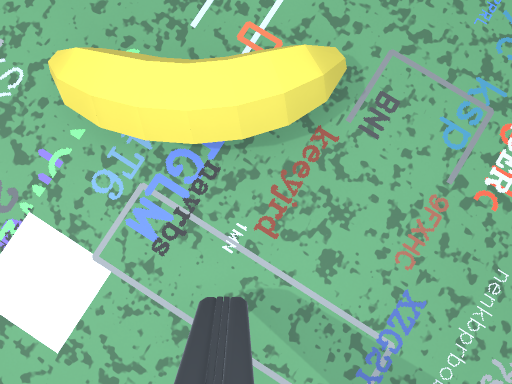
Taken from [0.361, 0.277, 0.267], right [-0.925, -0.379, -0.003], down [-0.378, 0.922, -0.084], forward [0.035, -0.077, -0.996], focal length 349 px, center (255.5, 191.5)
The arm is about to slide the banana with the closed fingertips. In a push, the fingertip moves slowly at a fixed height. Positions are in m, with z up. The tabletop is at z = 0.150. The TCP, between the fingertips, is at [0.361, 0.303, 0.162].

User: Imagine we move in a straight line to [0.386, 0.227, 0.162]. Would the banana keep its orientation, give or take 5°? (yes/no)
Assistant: no
